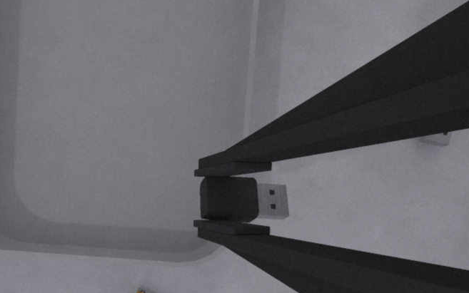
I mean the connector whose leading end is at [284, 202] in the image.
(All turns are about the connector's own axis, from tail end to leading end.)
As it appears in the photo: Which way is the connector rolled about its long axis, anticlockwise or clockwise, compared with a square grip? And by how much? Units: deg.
anticlockwise, 19.4°

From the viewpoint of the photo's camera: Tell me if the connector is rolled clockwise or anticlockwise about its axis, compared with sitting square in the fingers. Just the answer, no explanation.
anticlockwise

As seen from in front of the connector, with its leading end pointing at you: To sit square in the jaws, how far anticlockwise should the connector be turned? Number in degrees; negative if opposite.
19.4
